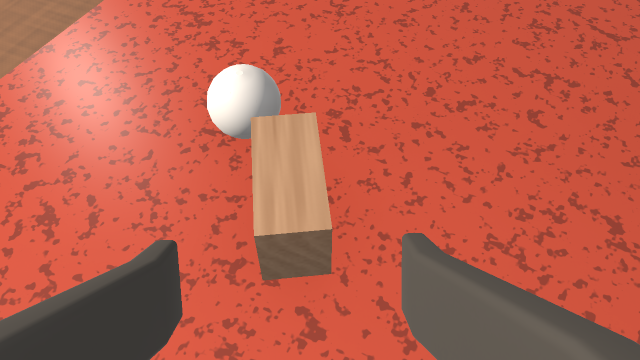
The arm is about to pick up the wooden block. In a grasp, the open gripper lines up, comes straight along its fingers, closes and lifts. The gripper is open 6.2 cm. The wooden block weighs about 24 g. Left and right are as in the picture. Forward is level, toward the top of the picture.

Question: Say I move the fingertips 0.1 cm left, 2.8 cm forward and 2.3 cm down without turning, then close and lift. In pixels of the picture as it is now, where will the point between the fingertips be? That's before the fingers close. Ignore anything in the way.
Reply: [293, 236]

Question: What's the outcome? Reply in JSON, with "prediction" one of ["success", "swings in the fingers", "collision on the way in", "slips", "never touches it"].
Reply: {"prediction": "success"}

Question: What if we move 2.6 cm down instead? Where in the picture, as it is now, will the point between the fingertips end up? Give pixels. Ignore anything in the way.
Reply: [295, 315]

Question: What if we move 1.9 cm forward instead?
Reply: [293, 220]

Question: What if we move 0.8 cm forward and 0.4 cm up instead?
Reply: [291, 246]
